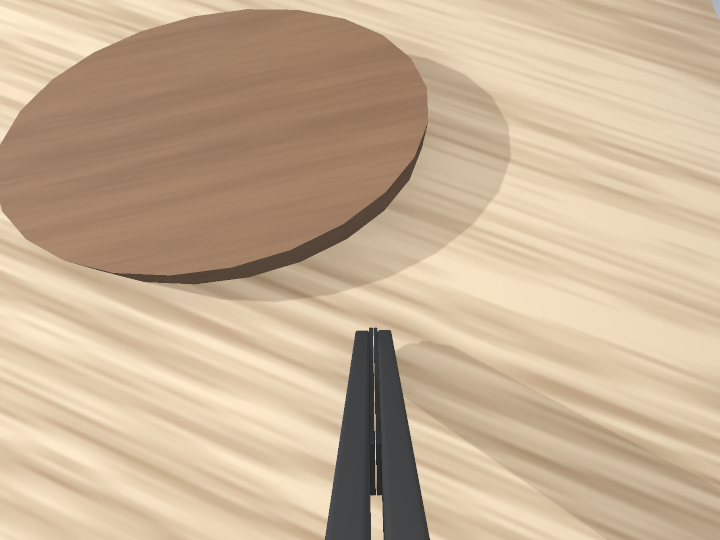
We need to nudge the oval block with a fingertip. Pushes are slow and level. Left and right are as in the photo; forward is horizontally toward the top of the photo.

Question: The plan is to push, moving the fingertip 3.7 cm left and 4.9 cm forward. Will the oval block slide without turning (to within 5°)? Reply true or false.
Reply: true
